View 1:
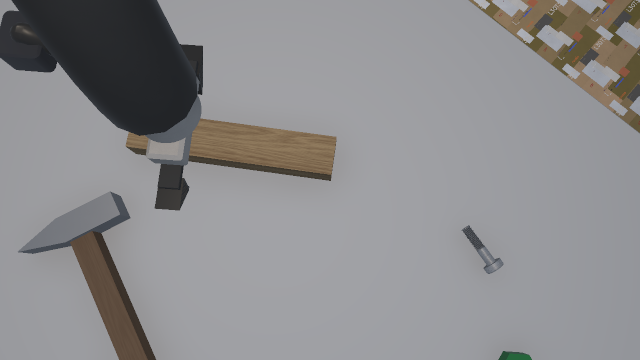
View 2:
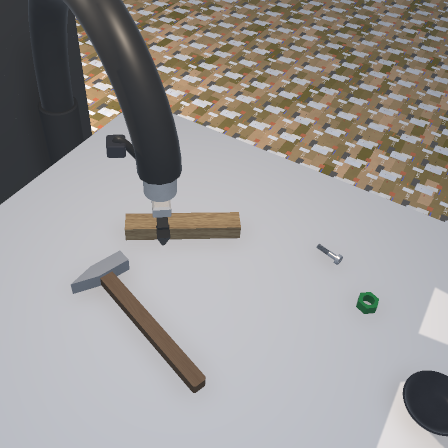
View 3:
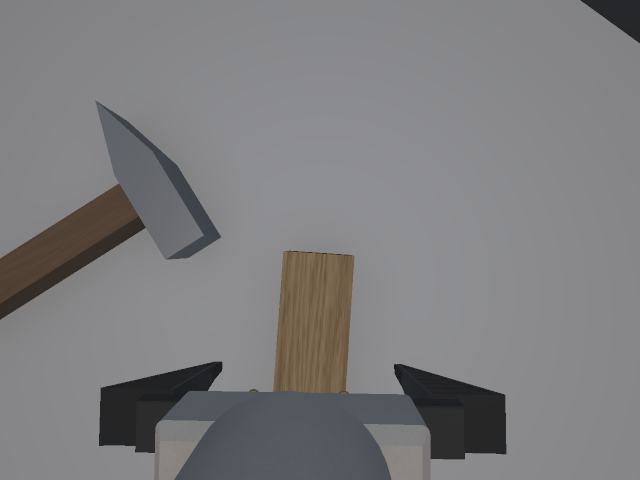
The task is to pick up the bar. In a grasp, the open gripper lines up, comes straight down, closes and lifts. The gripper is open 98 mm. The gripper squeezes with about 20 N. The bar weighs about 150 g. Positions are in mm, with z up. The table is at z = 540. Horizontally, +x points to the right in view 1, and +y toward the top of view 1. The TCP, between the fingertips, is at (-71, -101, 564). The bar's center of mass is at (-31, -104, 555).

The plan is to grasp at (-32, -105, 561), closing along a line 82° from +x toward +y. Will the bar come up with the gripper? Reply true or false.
true
